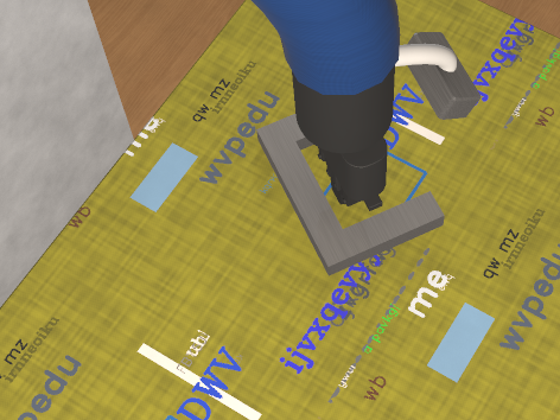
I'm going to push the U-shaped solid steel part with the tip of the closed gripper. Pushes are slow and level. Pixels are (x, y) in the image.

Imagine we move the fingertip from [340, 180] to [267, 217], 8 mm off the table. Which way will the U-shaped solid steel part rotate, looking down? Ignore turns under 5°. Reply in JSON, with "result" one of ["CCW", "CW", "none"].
{"result": "none"}
